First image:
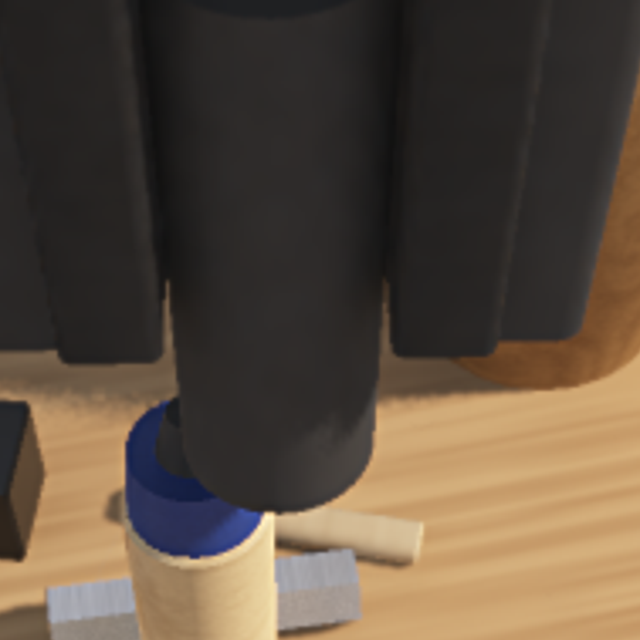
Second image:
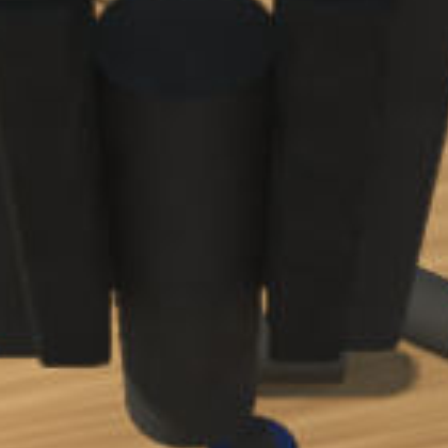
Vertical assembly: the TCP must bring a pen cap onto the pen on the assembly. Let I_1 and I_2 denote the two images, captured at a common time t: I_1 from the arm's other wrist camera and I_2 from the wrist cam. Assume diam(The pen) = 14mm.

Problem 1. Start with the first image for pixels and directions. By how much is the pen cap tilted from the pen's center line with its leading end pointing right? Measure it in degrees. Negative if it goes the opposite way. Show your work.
Leading end at (278, 438)
30 mm back along its center line: (274, 181)
If it were straight, that would be at (274, 181)
The difference has a component of 0.0 px right
At about 13.49 px/mm, that's 0.0 / 13.49 = 0.0 mm
Its rear end leans asin(0.0 / 30) = 0° that way
So: 0
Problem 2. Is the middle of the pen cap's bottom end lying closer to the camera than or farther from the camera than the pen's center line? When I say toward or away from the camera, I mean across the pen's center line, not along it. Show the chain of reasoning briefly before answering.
The first image: leading end at (278, 438), pen at (187, 410)
The second image: leading end at (190, 398), pen at (254, 427)
Let g be the gap along the axis, d the offset away from the first image's camera, and s the offset to the right in the first image
s ≈ 8.2 mm
In the first image it looks -3.1 mm out along the axis: 0.64 g + 0.77 d - 0.03 s = -3.1
In the second image it looks 3.3 mm out along the axis: 0.62 g - 0.78 d - 0.1 s = 3.3
Solving: g = 1.0 mm, d = -4.5 mm
So: closer
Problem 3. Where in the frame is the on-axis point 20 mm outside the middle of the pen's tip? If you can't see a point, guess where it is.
(172, 250)
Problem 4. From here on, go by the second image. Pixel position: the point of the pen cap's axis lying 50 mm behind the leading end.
(184, 44)
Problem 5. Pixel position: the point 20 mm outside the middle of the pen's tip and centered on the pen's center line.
(261, 317)
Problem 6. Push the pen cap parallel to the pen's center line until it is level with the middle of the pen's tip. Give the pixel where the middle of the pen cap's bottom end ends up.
(190, 403)
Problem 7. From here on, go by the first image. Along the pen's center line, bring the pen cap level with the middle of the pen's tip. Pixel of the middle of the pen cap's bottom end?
(278, 445)
